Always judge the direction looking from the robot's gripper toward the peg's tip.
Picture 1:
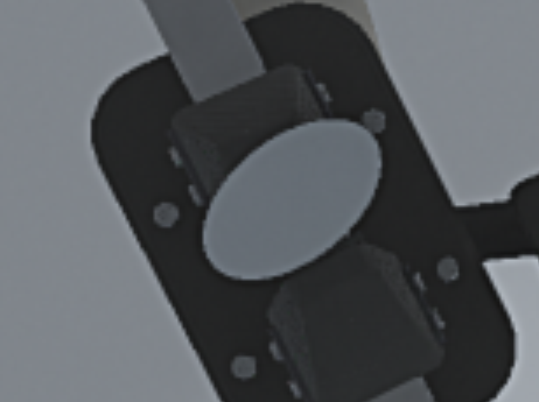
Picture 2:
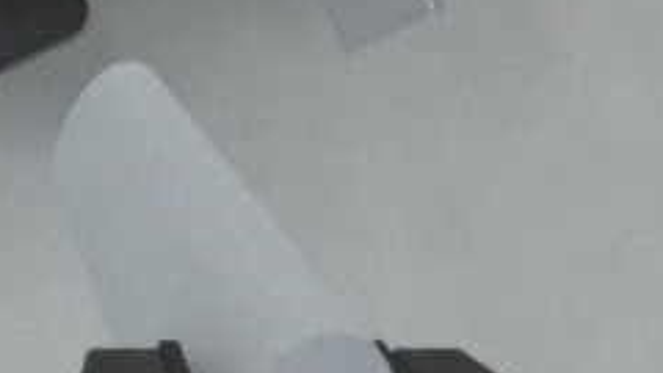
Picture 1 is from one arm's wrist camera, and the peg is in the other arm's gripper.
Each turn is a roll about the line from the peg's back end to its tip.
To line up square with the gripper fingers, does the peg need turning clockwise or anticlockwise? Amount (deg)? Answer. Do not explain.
anticlockwise, 16 degrees
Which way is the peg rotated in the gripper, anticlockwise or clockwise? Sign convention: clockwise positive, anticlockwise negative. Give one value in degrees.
16
